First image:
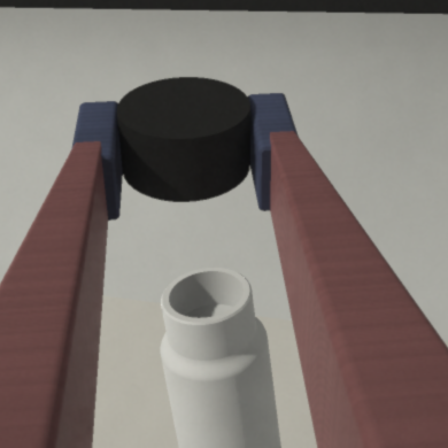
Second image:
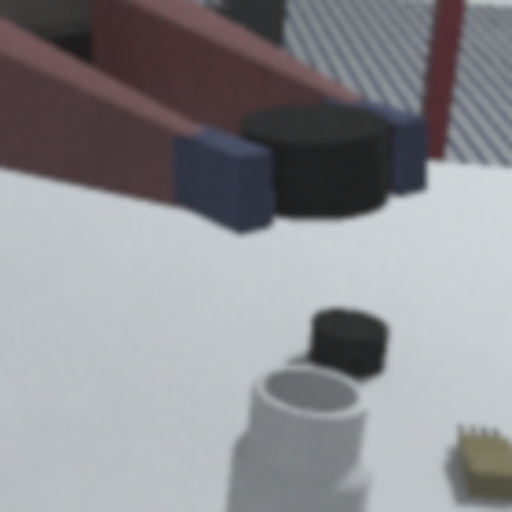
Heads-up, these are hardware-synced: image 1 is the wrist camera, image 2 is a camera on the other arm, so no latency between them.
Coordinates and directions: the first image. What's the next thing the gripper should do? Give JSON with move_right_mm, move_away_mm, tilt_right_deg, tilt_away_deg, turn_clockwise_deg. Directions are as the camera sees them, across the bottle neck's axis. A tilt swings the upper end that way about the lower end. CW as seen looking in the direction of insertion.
{"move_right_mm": -0.2, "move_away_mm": 4.5, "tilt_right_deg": -5, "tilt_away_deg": 5, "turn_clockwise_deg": 0}

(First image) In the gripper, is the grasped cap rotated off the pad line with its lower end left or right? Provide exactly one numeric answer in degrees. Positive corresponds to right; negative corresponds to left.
0
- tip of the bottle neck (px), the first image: [205, 293]
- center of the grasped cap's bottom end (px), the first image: [186, 166]
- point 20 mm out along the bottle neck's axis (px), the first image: [193, 218]
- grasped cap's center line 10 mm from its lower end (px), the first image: [184, 123]
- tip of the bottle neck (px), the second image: [310, 390]
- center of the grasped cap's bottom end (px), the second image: [315, 198]
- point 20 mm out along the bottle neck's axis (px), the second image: [322, 286]
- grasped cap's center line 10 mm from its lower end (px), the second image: [314, 144]
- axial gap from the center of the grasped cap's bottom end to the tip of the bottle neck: 3.50 cm
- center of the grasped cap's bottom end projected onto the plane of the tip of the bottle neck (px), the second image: [293, 379]
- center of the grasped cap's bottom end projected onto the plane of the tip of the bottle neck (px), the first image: [208, 305]

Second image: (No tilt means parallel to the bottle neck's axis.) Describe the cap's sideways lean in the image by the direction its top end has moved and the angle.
Left, 8°

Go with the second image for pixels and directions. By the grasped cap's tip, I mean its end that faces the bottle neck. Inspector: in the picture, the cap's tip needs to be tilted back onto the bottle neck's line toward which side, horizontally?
Left

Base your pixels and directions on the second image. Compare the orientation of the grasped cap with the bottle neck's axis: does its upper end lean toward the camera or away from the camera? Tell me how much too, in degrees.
0°
